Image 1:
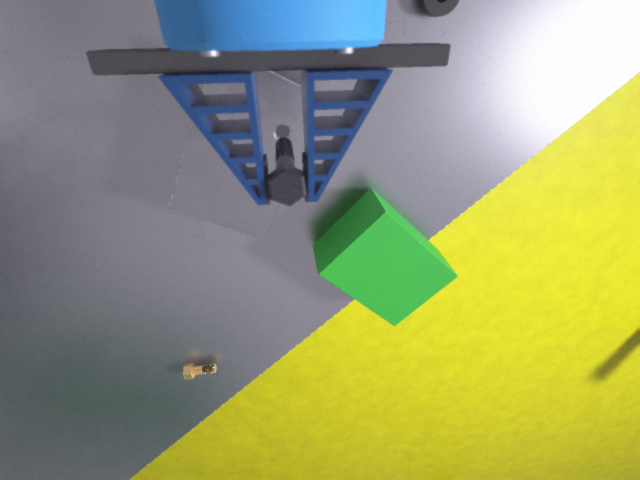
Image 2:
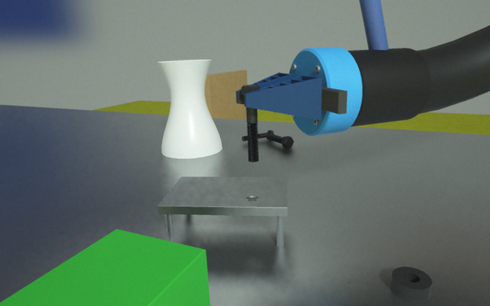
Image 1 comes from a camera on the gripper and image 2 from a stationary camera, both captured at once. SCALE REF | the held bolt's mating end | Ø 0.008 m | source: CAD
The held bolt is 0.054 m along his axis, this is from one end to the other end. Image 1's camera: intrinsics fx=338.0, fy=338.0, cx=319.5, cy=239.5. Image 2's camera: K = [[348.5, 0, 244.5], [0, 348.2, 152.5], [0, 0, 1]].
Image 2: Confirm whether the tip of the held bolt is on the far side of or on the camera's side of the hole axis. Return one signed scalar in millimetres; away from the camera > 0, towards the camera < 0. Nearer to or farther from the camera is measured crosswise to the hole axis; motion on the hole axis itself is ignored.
0.6
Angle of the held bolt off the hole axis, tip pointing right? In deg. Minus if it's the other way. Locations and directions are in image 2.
0
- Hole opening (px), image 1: (282, 133)
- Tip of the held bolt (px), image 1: (283, 144)
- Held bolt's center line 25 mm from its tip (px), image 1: (285, 161)
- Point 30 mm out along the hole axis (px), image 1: (284, 149)
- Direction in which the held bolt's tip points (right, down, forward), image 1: [-0.11, -0.52, 0.85]
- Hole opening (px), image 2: (252, 198)
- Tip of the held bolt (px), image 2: (253, 160)
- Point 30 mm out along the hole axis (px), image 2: (251, 160)
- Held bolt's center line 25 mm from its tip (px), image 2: (252, 127)
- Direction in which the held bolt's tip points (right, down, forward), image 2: [0.04, 0.96, 0.28]
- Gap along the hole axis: 29.5 mm
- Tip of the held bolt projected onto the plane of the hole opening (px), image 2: (254, 198)
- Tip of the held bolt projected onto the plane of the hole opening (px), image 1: (282, 130)
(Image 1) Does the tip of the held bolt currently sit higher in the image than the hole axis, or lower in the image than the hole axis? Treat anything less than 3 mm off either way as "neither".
neither
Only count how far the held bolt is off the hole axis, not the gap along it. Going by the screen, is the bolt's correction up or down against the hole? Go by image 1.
The correction is down on the screen.
